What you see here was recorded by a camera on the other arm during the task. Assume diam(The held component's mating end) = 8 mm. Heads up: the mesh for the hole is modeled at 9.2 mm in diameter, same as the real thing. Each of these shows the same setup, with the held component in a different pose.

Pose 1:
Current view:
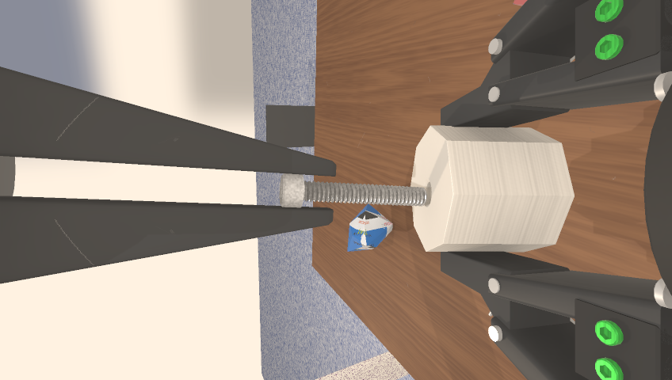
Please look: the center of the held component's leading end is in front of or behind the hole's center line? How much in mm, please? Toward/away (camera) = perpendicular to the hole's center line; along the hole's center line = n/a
1 mm behind
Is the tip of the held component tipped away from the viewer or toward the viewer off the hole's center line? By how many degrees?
13° away
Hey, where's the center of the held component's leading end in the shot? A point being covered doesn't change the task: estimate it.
[422, 196]
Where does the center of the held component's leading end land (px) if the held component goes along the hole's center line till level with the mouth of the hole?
[426, 196]

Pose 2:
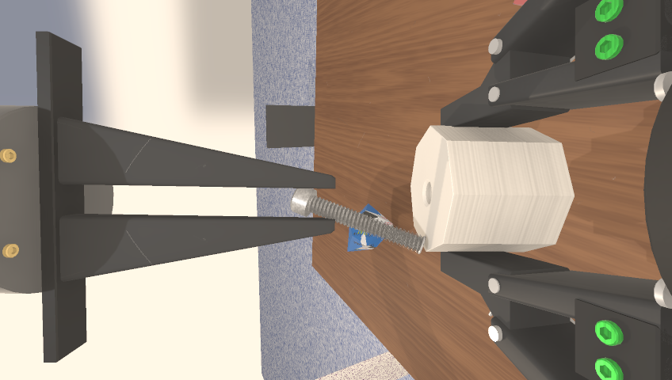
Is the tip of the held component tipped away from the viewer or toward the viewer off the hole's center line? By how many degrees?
15° toward
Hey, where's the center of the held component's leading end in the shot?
[422, 245]
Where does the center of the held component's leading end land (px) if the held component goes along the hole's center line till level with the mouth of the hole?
[426, 245]

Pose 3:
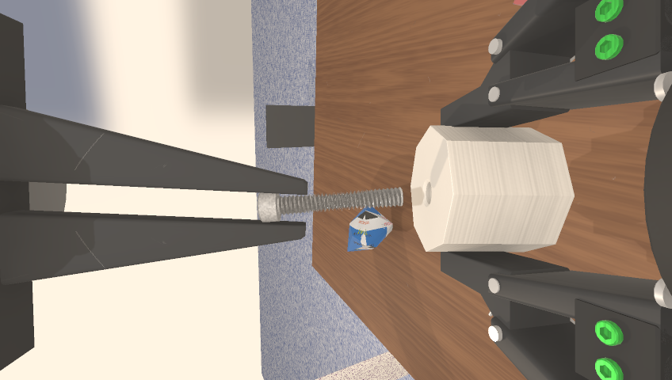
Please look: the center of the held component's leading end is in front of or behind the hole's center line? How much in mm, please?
0 mm
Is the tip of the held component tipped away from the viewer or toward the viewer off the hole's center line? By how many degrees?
3° toward
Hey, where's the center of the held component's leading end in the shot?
[401, 196]
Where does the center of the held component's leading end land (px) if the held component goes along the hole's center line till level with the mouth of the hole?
[426, 196]

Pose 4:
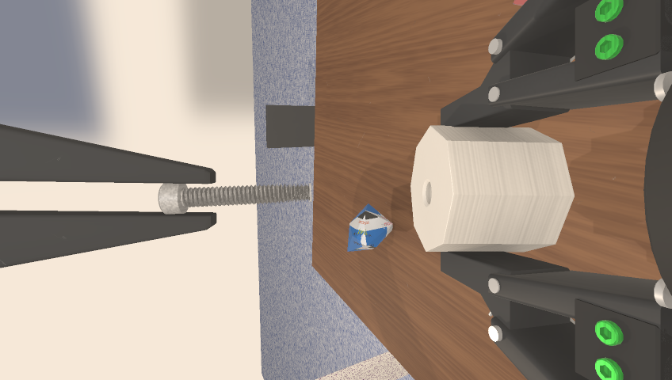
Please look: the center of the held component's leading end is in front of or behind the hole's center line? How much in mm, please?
1 mm behind
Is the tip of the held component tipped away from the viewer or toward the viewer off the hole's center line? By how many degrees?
1° away
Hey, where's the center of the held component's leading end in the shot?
[311, 192]
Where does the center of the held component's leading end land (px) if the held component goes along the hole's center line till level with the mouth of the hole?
[425, 193]

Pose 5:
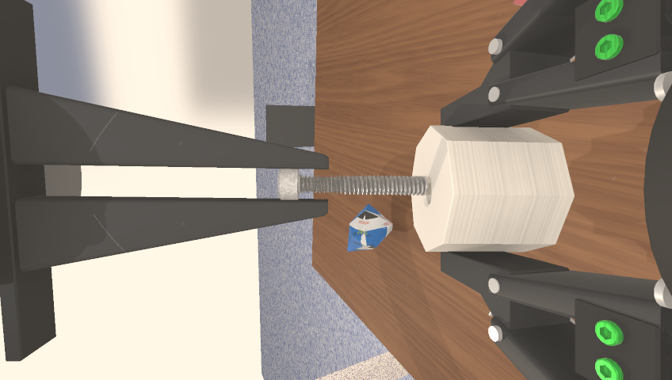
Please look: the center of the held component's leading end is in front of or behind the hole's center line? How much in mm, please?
3 mm in front
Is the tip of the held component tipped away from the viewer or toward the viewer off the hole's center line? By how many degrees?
0°
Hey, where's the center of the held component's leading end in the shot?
[425, 185]
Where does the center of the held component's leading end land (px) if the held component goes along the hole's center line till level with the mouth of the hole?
[429, 185]

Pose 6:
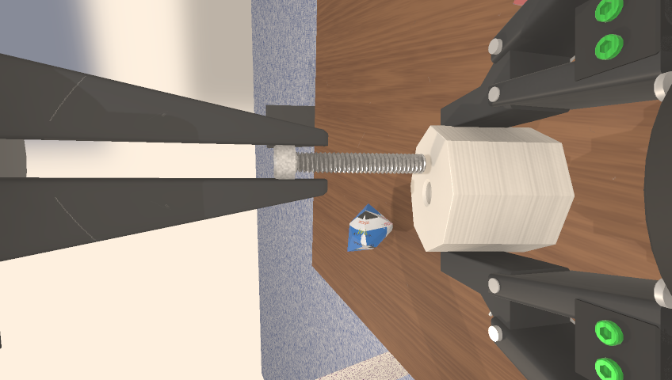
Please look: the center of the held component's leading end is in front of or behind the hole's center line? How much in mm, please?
3 mm in front
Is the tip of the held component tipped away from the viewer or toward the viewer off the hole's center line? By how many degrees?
9° away
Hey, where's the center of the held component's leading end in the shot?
[421, 163]
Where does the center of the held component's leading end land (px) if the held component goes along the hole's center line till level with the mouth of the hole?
[430, 164]

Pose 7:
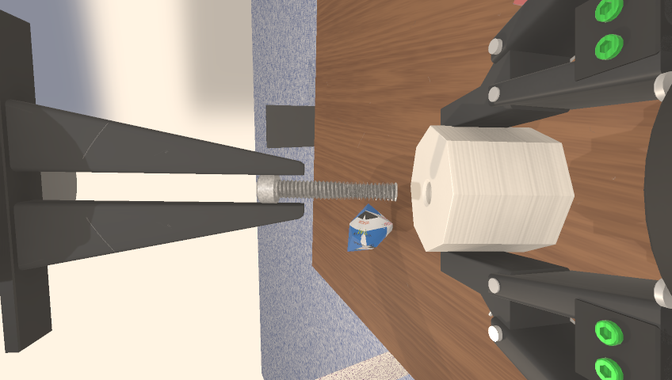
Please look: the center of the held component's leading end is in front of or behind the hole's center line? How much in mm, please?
2 mm behind
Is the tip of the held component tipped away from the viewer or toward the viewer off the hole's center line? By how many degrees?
8° toward
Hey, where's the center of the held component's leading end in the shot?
[396, 192]
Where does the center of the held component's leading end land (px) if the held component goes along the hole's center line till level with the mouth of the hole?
[425, 192]
